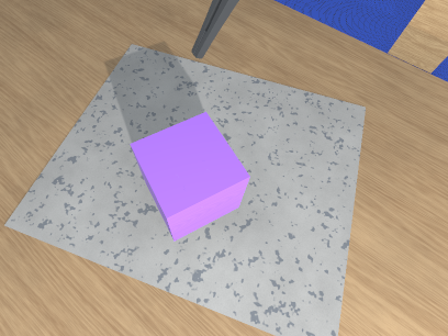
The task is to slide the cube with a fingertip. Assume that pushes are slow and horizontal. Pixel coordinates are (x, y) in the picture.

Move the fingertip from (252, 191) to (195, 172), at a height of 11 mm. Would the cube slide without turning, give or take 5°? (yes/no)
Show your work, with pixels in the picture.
In the picture, it goes mostly left.
The center of mass is at (189, 178). Projected to the push's height, it's at (190, 188).
The push's line passes above the center of mass.
Pushing left, above the center of mass, turns it counterclockwise.
Answer: no
